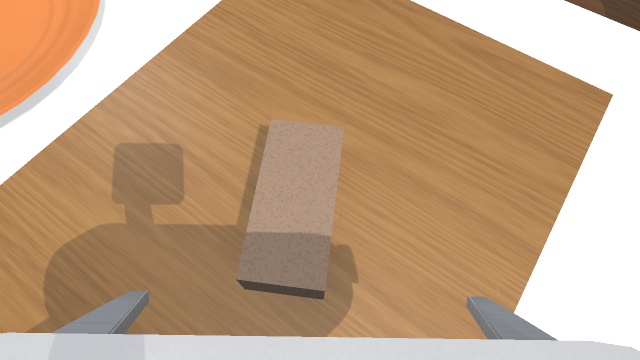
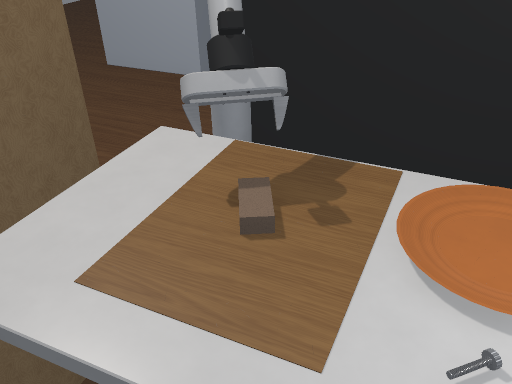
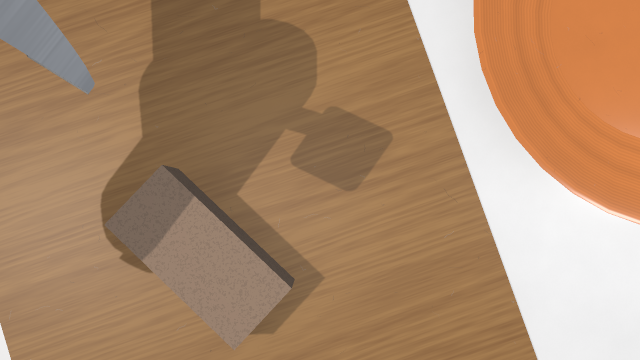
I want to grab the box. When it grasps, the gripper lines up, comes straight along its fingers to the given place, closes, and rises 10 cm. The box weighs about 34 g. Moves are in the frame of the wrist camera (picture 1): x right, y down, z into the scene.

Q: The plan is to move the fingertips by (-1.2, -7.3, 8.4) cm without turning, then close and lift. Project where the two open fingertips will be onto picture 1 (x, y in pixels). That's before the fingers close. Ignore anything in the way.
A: (194, 120) and (388, 123)

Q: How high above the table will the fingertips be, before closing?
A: 5.2 cm

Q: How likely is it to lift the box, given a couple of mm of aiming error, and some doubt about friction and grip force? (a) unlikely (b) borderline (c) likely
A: a
